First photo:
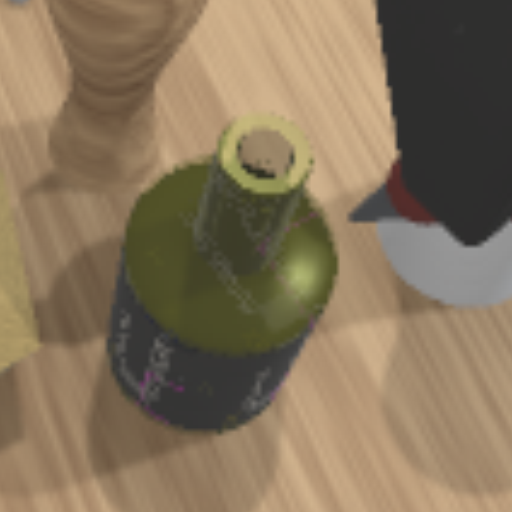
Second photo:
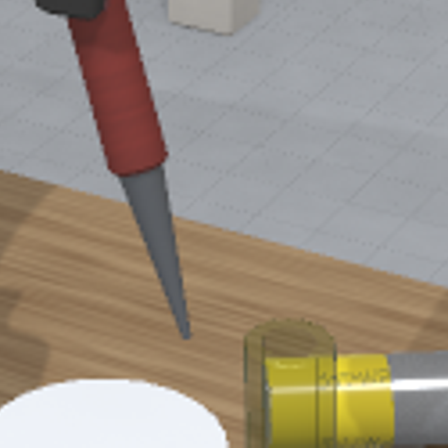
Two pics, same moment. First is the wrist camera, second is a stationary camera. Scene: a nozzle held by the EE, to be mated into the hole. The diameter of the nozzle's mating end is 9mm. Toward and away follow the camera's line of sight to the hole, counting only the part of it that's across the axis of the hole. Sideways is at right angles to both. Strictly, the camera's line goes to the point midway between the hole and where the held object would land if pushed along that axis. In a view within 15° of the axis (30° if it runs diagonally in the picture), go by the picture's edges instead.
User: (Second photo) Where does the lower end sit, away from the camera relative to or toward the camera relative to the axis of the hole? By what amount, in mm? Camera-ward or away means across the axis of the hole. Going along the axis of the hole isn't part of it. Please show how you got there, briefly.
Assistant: The second photo: lower end at (187, 337), hole at (289, 341)
The first photo: lower end at (353, 217), hole at (265, 153)
Let g be the gap along the axis, d the offset away from the second photo's camera, and s the offset to the right in the second photo
s ≈ -19.2 mm
In the second photo it looks 0.3 mm out along the axis: 0.86 g + 0.5 d + 0.01 s = 0.3
In the first photo it looks -5.5 mm out along the axis: 0.52 g - 0.81 d + 0.29 s = -5.5
Solving: g = 0.5 mm, d = 0.2 mm
So: away, 0.2 mm
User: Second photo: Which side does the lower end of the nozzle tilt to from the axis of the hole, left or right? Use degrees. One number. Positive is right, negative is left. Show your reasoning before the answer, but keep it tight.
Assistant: Lower end at (187, 337)
50 mm back along its center line: (115, 80)
If it were straight, that would be at (180, 91)
The difference has a component of 66.1 px left
At about 5.4 px/mm, that's 66.1 / 5.4 = 12.2 mm
Its top leans asin(12.2 / 50) = 14° that way, so its lower end points right
So: 14
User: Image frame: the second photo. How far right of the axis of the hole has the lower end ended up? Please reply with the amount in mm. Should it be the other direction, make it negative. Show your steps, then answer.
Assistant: Lower end at (187, 337), hole at (289, 341)
Gap along the axis ≈ 0.4 mm
Pushed straight in, it lands at (187, 340)
Its miss has a component of 102.6 px left
Scale that way ≈ 5.36 px/mm
Offset = 102.6 / 5.36 = 19.1 mm
So: -19.1
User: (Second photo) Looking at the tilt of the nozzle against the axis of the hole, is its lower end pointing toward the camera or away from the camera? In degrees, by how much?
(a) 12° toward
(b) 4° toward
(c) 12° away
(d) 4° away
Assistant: a
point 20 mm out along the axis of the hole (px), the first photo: (286, 93)
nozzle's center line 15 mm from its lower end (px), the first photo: (382, 205)
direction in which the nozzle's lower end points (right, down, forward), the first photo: [-0.15, 0.18, 0.97]
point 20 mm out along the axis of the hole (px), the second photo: (288, 243)
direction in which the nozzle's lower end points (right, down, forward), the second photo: [0.27, 0.96, 0.01]
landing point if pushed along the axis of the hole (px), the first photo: (353, 218)
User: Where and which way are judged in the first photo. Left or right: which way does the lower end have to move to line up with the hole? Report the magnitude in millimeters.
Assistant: left, 18.4 mm
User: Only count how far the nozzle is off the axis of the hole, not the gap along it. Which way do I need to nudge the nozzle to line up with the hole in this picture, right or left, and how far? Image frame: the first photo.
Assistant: Left, 18.4 mm
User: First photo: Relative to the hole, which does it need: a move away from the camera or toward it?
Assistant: away
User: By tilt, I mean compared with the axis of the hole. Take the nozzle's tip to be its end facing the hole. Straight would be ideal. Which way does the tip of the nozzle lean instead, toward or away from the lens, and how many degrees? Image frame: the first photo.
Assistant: Away from the lens, 15°
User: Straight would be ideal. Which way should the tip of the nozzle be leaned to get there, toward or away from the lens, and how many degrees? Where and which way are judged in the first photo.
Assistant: Toward the lens, 15°
